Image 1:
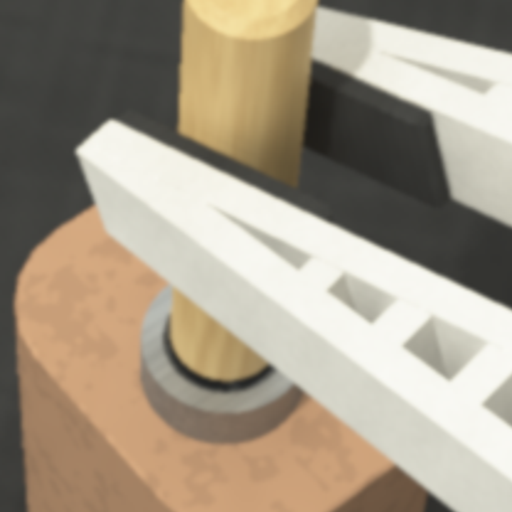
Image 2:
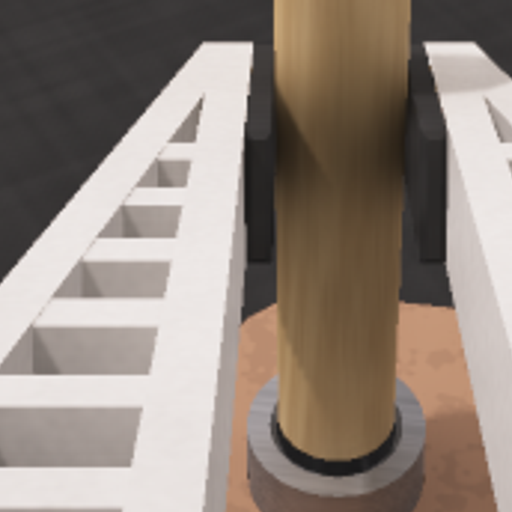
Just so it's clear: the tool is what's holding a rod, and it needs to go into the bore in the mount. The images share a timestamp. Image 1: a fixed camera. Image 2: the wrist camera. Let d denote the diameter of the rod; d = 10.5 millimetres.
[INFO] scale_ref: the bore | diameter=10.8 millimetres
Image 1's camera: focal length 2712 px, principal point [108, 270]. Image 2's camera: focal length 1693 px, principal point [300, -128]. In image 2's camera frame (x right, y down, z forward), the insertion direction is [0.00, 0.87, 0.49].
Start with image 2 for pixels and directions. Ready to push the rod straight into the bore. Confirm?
Yes. It's lined up and straight, so guide it straight in.

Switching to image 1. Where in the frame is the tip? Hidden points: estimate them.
[225, 337]

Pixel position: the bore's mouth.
[225, 338]

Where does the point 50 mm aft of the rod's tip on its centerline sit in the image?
[248, 26]

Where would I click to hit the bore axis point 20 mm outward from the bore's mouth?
[232, 226]

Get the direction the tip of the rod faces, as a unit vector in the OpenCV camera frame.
[0.00, 0.52, 0.85]

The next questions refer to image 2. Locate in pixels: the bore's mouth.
[336, 423]

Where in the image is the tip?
[336, 422]

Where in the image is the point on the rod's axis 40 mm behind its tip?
[341, 64]

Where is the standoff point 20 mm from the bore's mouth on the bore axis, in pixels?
[338, 256]

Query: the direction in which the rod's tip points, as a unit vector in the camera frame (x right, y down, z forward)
[0.00, 0.87, 0.50]

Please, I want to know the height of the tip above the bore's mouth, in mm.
0 mm

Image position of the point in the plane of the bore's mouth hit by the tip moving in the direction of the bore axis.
[336, 424]

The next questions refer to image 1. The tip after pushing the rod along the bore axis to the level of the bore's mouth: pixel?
[225, 338]
